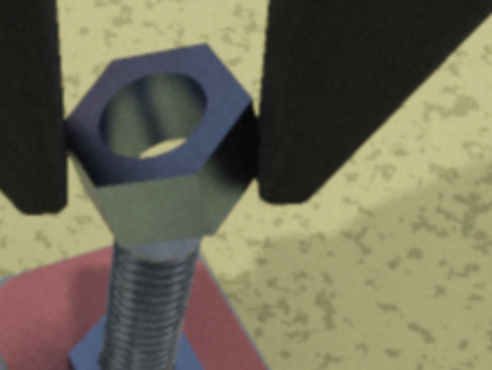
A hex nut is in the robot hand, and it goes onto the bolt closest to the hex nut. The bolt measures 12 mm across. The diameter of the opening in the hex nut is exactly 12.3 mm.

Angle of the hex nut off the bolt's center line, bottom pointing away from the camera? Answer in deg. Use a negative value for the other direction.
3.7
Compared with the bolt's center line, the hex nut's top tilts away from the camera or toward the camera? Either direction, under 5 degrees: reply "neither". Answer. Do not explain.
neither
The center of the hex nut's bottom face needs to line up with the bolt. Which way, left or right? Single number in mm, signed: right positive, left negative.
-0.6
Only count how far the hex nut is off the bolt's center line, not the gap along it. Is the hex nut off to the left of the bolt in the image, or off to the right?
It's off to the right.
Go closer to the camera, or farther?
Farther.
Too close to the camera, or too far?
Too close.
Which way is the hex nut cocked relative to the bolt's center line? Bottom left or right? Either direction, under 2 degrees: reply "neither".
right
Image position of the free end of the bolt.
[159, 224]
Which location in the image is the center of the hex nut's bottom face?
[172, 178]
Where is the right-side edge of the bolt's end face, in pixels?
[202, 231]
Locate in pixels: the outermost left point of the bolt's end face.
[116, 217]
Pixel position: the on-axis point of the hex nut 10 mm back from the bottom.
[152, 115]
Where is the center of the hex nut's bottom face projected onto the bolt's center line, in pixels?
[172, 150]
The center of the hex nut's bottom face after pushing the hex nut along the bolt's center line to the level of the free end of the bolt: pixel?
[160, 251]
